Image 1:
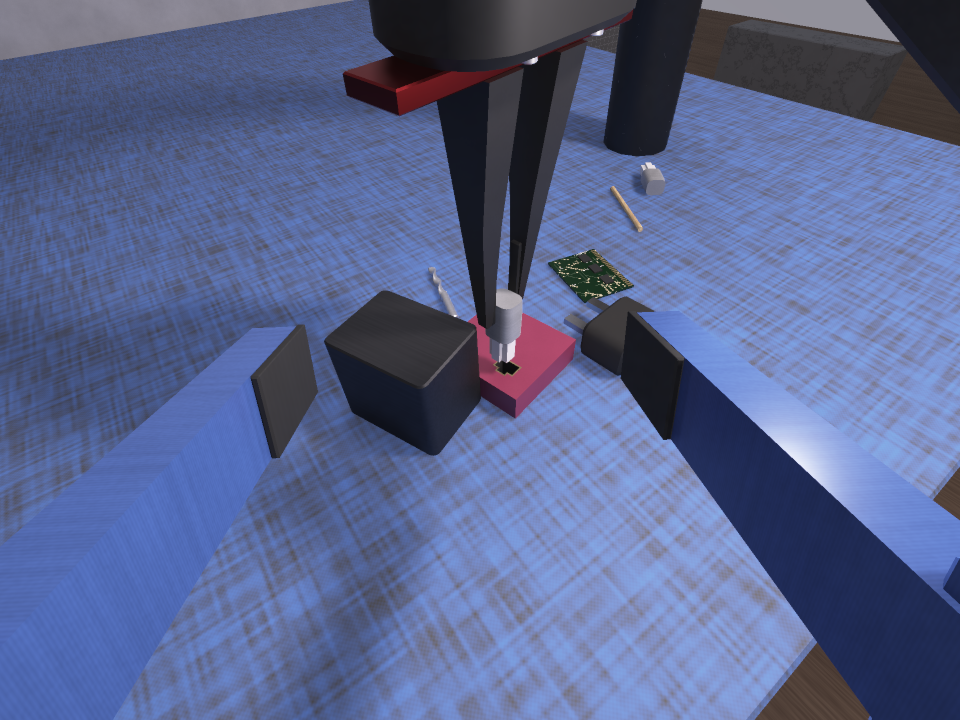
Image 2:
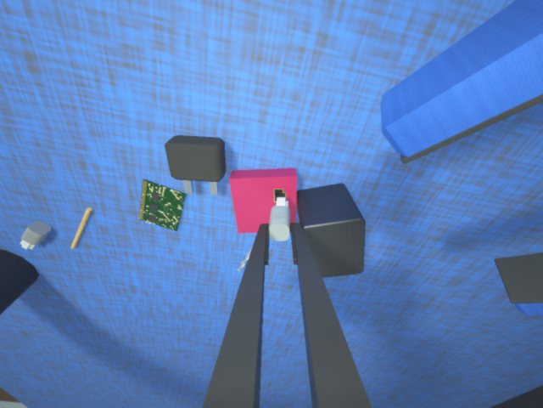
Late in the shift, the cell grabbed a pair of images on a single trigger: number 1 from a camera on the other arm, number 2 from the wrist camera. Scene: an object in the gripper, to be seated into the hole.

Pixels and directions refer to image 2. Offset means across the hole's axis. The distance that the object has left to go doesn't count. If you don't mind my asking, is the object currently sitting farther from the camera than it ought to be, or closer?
farther

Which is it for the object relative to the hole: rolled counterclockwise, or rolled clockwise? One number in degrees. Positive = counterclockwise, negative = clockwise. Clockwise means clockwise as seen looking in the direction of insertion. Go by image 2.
0

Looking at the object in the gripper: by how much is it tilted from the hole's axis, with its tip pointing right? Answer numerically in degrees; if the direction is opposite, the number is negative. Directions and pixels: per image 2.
4

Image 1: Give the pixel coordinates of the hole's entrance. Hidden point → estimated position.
[507, 366]

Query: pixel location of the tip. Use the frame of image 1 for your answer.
[501, 355]

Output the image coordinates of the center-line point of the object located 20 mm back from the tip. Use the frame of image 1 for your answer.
[503, 325]

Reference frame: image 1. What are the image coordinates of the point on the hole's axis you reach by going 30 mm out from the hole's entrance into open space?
[507, 325]

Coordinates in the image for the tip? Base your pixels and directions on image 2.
[281, 203]

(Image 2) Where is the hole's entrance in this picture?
[278, 195]

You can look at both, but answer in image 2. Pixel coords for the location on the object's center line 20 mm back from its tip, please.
[280, 217]

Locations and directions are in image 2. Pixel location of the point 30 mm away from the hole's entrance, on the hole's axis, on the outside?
[279, 216]

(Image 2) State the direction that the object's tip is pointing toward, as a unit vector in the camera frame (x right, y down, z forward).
[0.09, -0.56, 0.83]

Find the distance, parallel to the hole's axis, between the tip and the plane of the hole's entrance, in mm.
9.0 mm

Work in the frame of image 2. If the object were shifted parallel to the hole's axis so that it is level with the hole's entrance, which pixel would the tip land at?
[281, 197]

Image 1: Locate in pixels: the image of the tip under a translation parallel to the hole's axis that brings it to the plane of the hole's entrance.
[501, 366]
